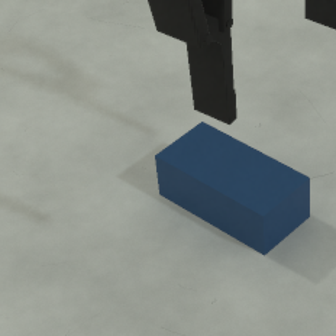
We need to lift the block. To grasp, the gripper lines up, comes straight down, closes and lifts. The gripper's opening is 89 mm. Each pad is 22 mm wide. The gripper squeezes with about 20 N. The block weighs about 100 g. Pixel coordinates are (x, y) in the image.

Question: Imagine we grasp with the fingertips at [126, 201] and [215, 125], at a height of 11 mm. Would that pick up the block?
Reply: Yes
